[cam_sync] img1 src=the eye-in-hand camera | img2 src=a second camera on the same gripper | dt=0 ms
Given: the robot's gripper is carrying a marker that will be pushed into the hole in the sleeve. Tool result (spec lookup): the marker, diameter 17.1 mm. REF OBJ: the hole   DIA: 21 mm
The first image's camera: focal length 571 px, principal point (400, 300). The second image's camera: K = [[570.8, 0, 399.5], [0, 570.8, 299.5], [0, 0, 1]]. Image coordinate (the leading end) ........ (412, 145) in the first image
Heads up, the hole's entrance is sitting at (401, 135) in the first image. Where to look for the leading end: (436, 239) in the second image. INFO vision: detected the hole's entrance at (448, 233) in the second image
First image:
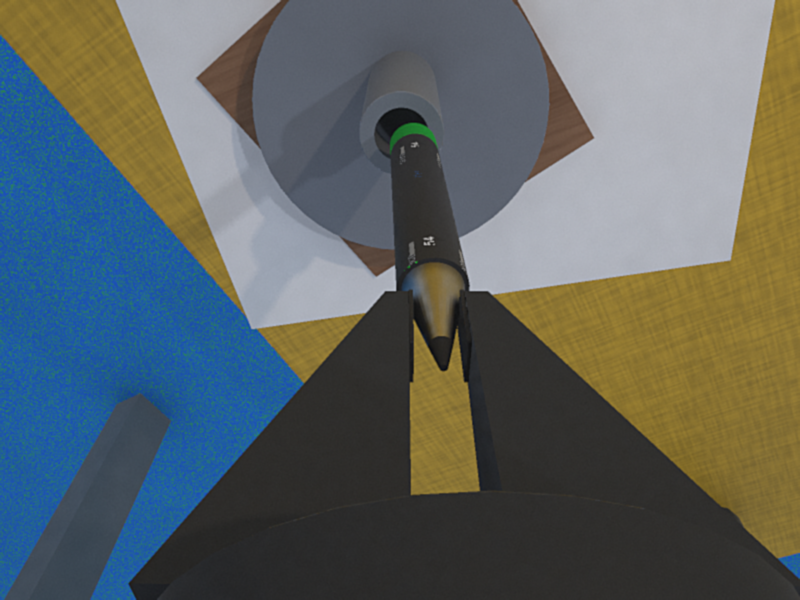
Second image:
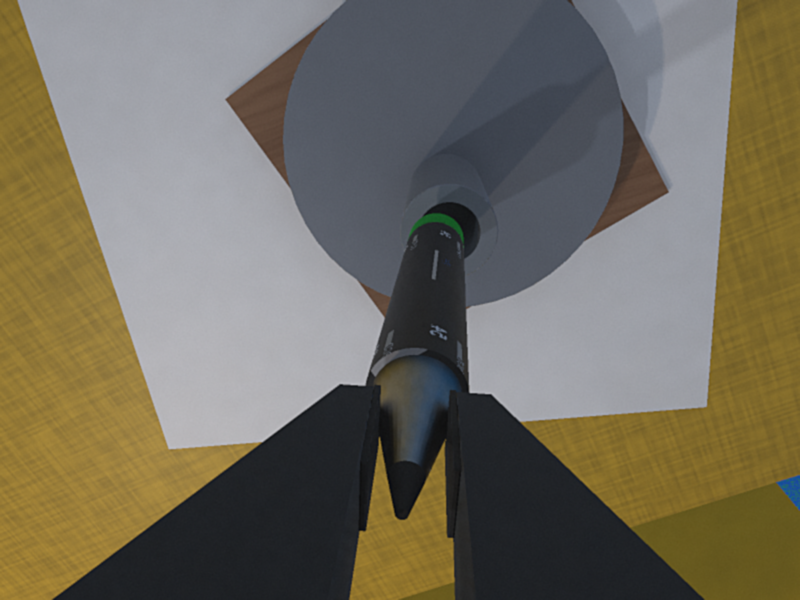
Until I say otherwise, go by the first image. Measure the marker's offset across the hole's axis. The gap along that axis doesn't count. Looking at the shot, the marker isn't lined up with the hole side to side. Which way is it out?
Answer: Right

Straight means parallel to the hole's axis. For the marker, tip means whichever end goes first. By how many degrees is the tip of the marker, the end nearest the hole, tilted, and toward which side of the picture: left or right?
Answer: 2.1° to the left

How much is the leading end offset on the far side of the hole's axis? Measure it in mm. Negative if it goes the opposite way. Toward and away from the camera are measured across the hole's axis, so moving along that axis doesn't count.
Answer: 0.5

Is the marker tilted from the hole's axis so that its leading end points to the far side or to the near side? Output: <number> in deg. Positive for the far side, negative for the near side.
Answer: -0.4

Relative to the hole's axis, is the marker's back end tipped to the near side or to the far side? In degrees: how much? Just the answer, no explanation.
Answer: 0.4 degrees to the far side

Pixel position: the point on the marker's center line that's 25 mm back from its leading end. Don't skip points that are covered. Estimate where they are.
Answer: (416, 171)

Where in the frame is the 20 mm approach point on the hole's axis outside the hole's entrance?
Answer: (401, 154)

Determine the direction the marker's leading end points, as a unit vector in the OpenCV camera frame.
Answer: [-0.03, -0.57, 0.82]

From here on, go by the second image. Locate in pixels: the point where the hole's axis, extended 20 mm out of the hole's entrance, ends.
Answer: (450, 250)

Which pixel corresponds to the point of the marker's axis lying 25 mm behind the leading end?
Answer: (433, 263)

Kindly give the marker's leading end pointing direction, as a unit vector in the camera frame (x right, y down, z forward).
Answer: [0.09, -0.37, 0.93]

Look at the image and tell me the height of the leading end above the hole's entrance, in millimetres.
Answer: 9.7

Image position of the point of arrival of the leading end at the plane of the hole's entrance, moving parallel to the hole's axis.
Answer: (436, 231)

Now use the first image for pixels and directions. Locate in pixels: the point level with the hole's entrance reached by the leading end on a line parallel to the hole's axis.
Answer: (412, 136)

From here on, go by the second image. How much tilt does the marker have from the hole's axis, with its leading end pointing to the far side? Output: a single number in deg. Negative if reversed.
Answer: 0.6

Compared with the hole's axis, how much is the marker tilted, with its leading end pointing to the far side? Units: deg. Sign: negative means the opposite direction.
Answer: 0.6

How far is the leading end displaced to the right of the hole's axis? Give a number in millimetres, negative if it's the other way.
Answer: -4.2
